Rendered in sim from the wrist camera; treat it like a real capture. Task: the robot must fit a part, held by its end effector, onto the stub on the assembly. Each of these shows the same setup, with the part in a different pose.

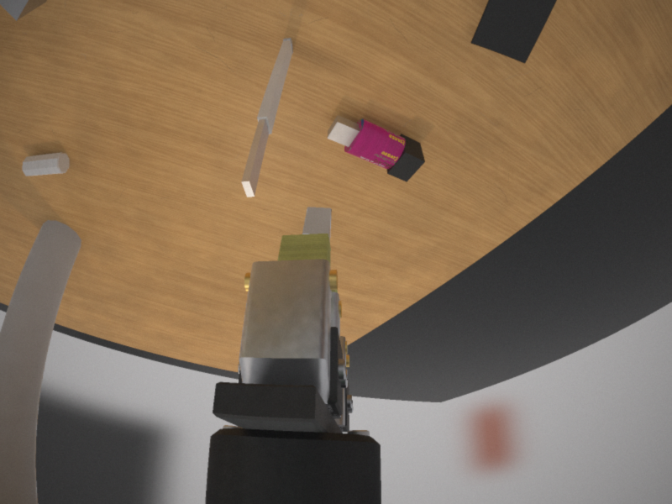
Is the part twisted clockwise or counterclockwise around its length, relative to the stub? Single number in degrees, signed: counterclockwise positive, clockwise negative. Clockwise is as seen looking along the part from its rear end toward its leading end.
-7
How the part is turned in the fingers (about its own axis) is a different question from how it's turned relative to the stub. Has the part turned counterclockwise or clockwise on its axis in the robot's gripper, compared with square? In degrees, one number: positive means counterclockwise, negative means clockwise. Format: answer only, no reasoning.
-7
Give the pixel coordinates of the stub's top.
[248, 189]

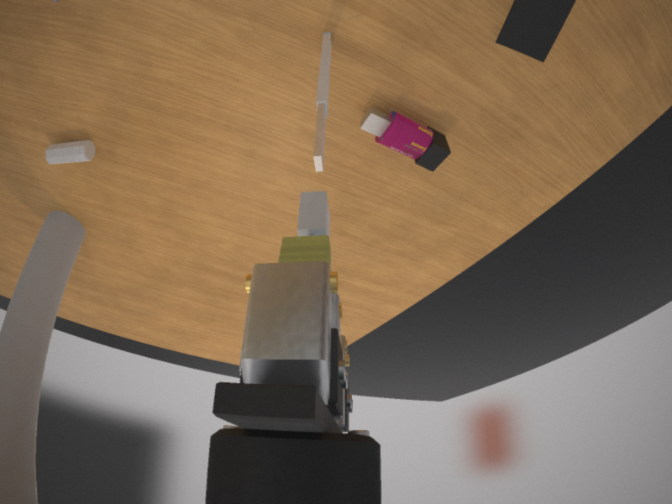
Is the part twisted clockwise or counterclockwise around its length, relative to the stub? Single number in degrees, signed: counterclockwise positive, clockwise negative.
0
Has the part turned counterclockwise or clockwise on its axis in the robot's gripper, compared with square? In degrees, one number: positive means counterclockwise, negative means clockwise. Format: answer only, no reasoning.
0
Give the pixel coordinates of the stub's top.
[318, 163]

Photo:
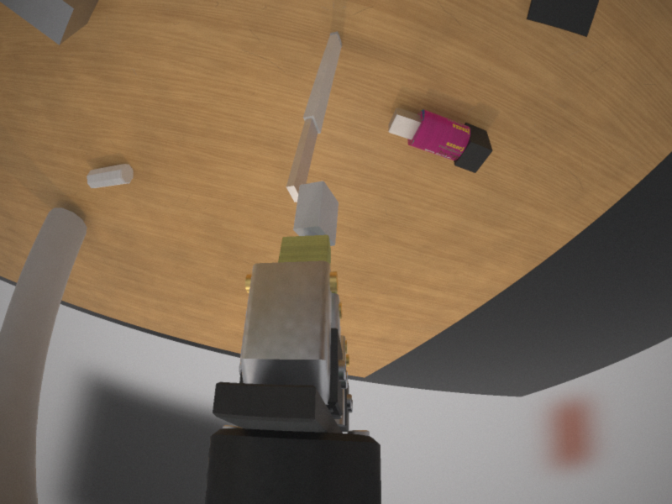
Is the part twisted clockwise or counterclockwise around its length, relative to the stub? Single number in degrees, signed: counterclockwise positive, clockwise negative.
4
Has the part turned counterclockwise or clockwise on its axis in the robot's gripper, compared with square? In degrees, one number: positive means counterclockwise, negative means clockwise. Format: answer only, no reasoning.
16
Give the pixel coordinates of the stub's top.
[294, 194]
